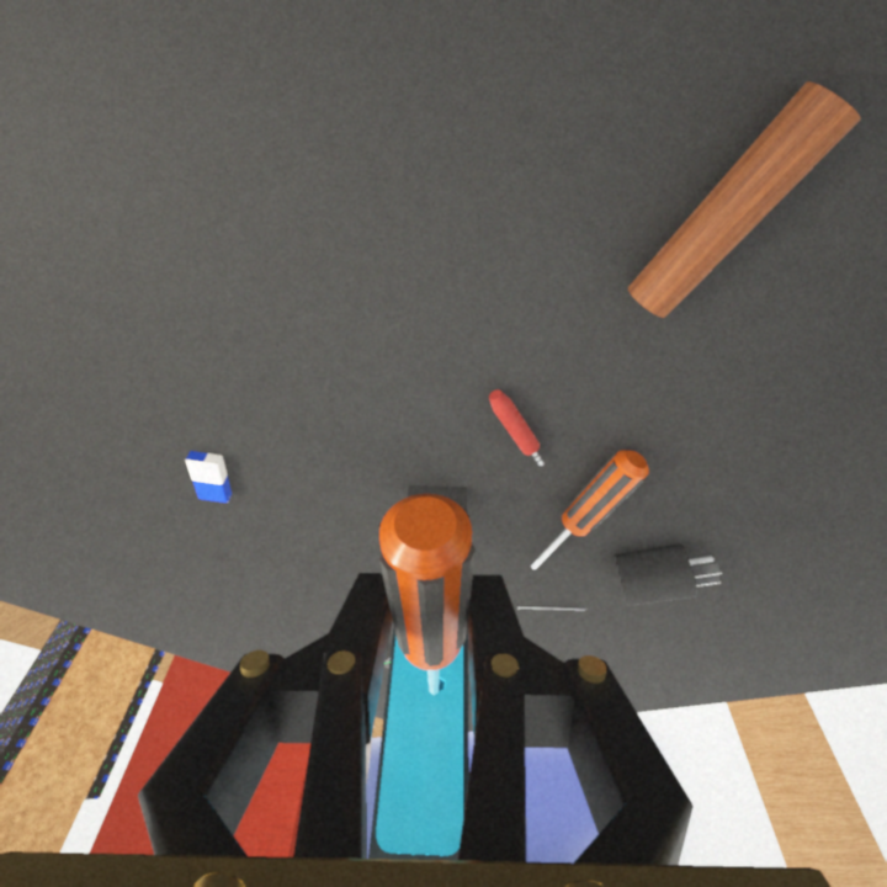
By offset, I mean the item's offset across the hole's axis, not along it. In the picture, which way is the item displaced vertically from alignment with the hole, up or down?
Down
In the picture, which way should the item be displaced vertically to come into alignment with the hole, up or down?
Up
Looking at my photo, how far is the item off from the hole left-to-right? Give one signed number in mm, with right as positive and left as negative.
-2 mm
